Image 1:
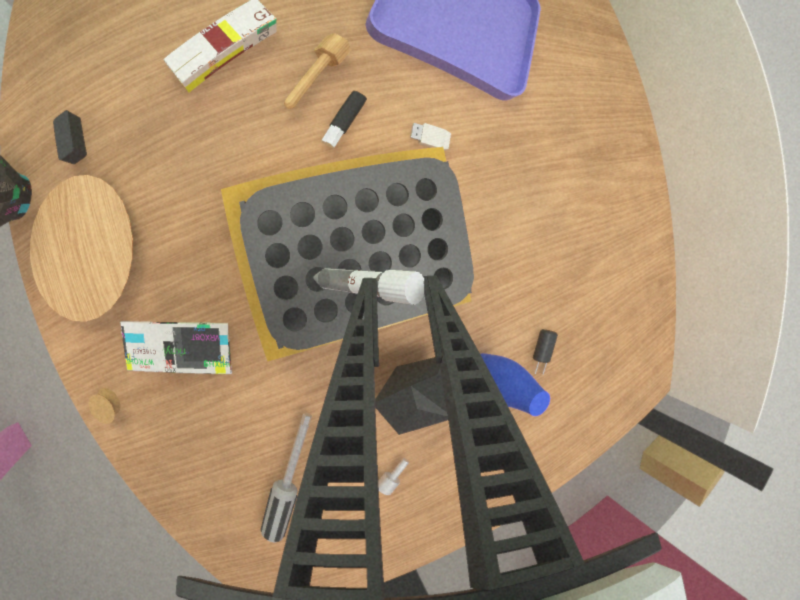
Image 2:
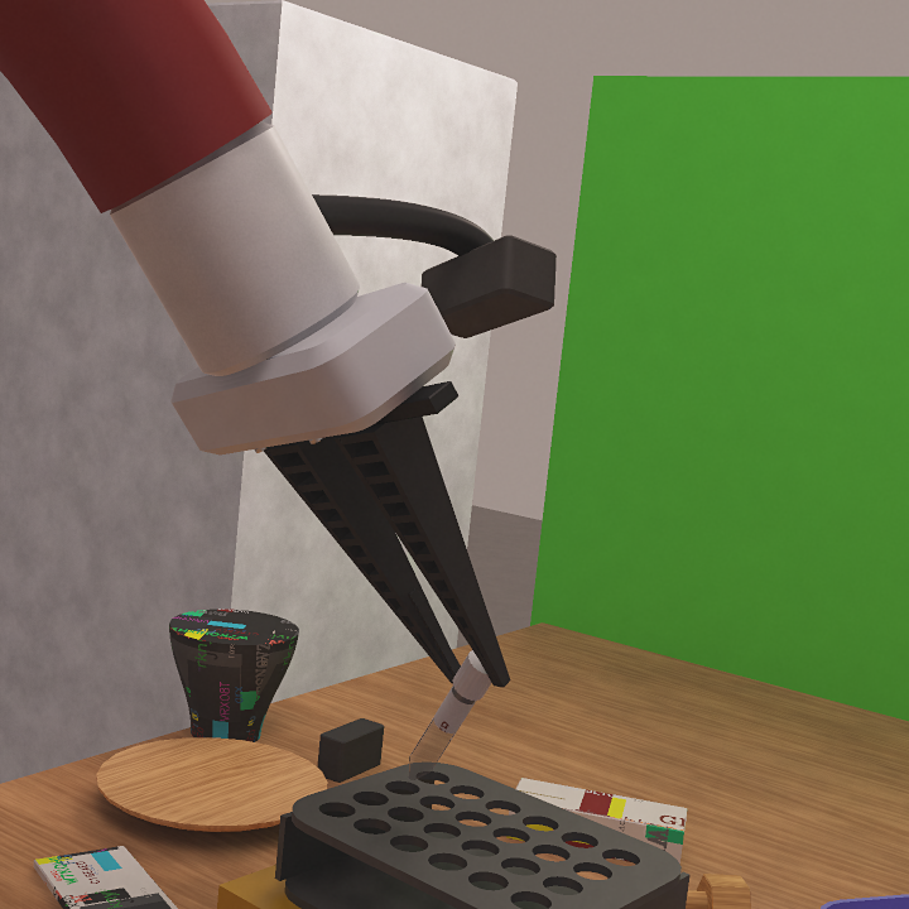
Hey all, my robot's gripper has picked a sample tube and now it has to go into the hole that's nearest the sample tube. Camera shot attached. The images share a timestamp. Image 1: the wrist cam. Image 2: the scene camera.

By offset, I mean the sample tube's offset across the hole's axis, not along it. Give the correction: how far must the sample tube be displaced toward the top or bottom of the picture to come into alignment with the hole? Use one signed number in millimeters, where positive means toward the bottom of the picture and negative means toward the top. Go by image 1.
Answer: +3 mm
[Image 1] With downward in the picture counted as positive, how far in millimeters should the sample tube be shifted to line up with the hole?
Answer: +3 mm
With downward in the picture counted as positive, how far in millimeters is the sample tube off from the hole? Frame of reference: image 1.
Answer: -3 mm
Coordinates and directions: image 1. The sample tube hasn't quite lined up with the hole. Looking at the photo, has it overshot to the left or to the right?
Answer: It has overshot to the left.
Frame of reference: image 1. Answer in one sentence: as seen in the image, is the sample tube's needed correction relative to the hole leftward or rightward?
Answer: Its needed correction is rightward.
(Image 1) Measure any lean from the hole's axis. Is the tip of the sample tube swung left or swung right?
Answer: It's swung left.
